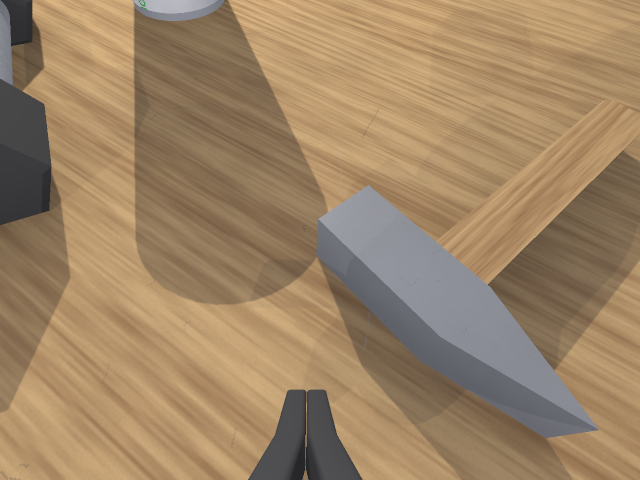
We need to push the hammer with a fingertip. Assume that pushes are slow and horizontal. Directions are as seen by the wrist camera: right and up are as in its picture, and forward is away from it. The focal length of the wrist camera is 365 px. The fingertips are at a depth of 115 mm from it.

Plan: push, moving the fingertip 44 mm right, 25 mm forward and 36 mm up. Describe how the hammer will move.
It slides along with almost no turn.

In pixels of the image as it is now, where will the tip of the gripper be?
(422, 284)

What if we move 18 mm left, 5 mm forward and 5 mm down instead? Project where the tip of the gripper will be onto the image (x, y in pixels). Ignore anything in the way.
(251, 416)

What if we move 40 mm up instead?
(306, 281)

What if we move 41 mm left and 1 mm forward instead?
(177, 406)
